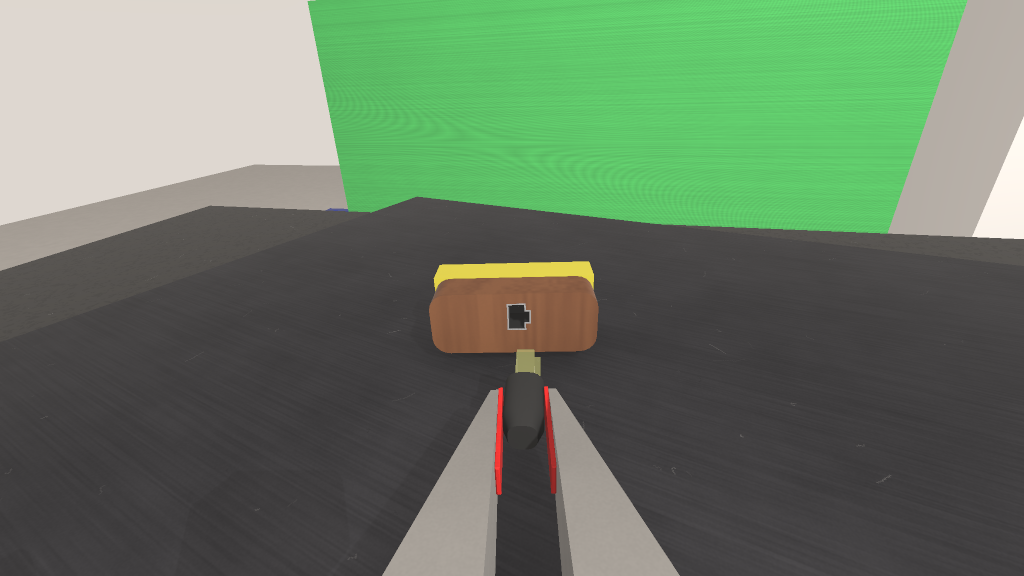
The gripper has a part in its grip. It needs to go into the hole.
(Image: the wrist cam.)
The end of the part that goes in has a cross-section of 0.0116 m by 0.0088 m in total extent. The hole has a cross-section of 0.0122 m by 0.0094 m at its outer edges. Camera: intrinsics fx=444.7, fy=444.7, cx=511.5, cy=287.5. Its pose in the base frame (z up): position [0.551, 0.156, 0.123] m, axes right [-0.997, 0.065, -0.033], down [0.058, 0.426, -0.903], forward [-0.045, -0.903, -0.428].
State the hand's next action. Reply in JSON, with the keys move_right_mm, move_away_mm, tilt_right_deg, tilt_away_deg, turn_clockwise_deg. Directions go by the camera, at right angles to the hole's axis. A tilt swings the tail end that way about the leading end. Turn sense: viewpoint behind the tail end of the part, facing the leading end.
{"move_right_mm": -4.0, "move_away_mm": -0.2, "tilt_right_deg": 2, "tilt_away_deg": -1, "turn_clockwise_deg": 0}
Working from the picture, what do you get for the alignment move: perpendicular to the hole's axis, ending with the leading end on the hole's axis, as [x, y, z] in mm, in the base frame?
[4.0, -0.3, 0.3]
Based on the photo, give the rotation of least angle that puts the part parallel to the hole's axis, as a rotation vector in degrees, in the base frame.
[1, 0, 2]
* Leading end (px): (526, 362)
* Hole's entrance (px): (516, 317)
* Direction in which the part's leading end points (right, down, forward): [0.05, -0.44, 0.90]
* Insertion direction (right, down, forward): [0.02, -0.43, 0.90]
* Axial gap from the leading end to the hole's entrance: 3.5 cm
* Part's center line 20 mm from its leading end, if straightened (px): (526, 395)
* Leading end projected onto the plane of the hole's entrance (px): (525, 317)
